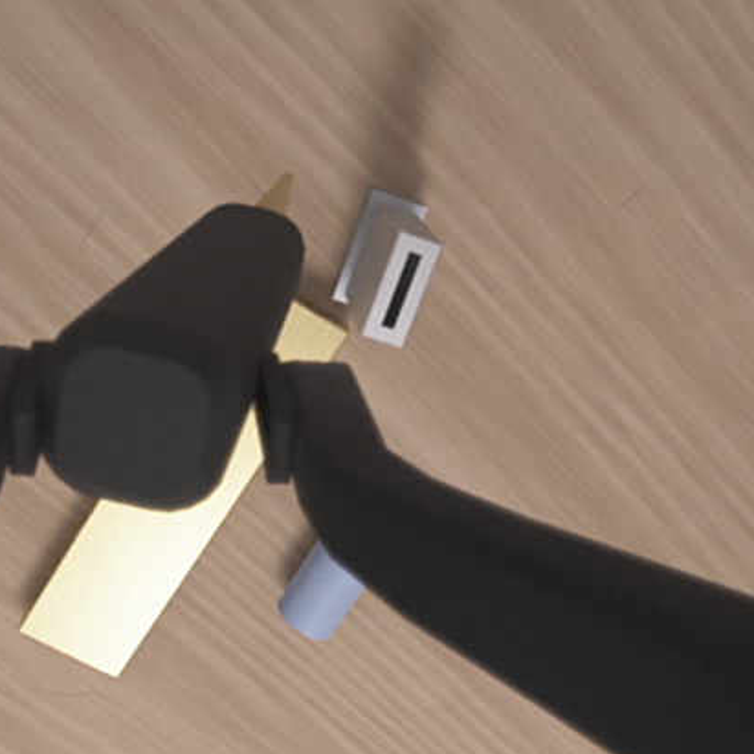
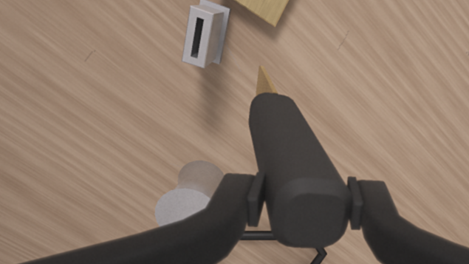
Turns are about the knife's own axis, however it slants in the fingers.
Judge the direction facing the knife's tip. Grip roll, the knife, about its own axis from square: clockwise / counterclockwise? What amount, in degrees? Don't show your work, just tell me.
Counterclockwise, 8°
